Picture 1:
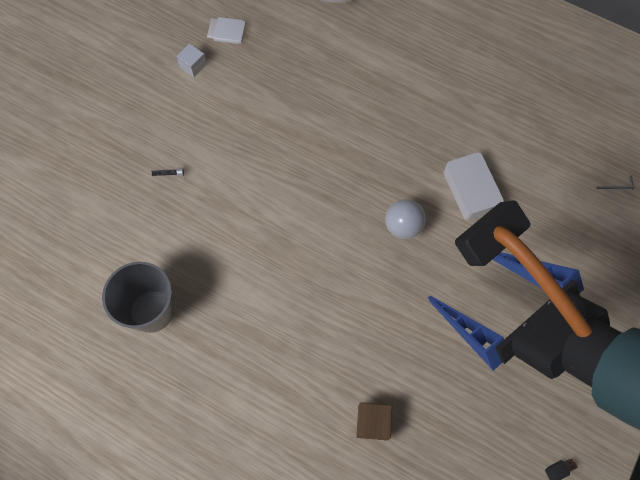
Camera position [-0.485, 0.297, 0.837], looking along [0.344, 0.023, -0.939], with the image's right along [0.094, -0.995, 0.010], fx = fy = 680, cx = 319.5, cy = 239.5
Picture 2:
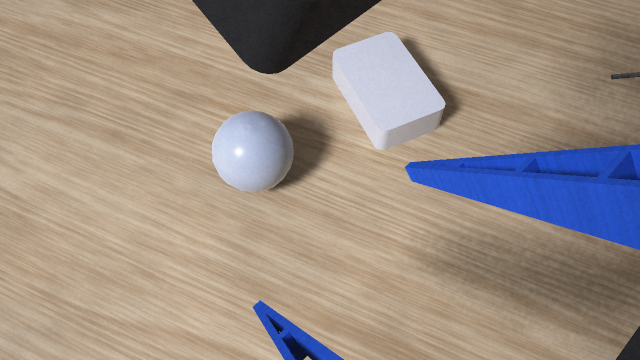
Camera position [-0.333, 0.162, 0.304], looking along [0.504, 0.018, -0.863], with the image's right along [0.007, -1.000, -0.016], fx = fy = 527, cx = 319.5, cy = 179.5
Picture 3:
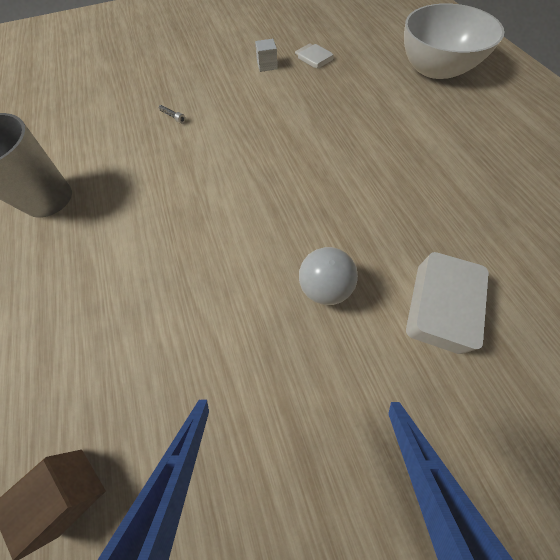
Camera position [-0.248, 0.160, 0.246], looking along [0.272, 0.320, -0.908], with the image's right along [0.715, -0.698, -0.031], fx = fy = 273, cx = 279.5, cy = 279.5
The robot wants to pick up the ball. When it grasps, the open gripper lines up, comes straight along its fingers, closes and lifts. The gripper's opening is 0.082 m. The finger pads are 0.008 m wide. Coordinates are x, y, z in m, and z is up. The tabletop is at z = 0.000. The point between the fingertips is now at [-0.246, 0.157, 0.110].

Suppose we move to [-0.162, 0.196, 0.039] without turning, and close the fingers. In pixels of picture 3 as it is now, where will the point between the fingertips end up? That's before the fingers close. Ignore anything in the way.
[332, 290]

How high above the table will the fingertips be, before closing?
0.039 m

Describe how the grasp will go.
It slips out as the fingers close.

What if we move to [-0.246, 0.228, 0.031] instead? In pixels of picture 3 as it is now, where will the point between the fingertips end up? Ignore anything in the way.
[230, 336]

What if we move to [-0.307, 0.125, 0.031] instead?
[262, 524]

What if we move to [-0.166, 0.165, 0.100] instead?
[383, 288]

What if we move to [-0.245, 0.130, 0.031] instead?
[323, 437]

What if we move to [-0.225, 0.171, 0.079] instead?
[304, 361]

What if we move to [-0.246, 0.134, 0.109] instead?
[336, 449]

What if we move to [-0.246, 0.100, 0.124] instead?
[419, 539]

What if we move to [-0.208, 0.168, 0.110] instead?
[333, 331]
